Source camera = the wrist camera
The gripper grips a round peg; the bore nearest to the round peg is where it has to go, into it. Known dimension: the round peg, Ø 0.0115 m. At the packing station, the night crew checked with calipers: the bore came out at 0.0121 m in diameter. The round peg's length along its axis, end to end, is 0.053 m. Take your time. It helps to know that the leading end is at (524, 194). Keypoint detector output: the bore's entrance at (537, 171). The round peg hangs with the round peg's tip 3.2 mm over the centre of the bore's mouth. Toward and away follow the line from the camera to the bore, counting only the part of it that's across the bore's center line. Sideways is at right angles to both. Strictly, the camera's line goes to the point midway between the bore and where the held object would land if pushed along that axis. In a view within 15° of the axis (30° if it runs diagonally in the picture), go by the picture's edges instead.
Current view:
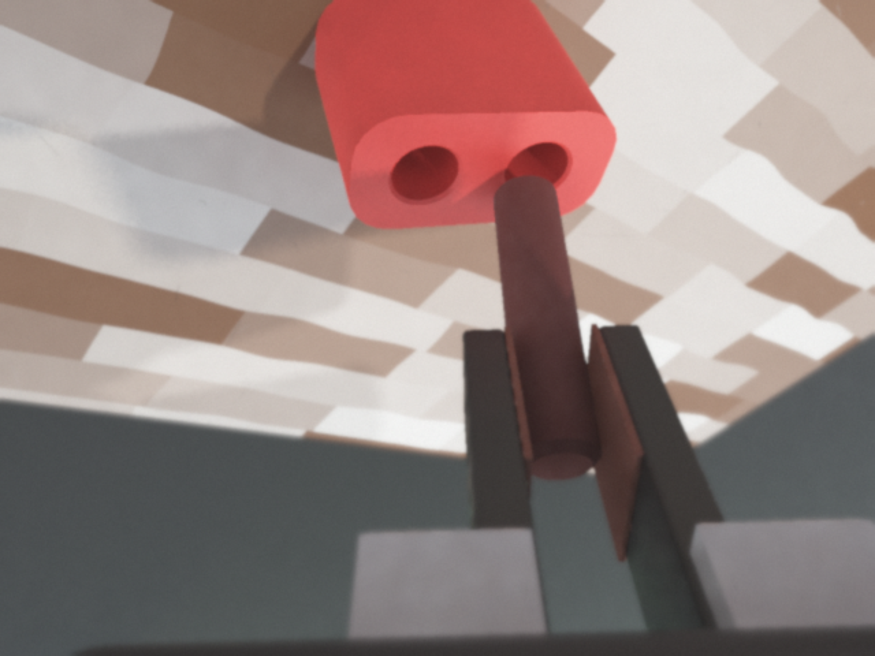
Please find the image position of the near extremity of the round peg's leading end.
(516, 177)
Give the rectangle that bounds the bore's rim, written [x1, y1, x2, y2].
[506, 144, 569, 196]
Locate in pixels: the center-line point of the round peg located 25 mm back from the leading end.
(539, 303)
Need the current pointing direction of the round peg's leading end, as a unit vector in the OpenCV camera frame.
[-0.02, -0.80, 0.60]
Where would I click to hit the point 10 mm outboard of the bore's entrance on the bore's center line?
(556, 209)
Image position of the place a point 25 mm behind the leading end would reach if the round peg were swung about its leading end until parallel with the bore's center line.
(574, 298)
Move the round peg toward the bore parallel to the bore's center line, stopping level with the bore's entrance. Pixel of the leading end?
(518, 182)
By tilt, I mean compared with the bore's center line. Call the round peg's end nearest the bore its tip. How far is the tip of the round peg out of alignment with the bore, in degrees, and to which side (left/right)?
12 degrees, right
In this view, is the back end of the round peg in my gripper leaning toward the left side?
Yes
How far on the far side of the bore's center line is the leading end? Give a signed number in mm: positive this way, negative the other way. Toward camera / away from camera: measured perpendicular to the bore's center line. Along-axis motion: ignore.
0
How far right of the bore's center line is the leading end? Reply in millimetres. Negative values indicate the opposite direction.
-4
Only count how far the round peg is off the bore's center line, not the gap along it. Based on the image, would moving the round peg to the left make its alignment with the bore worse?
Yes
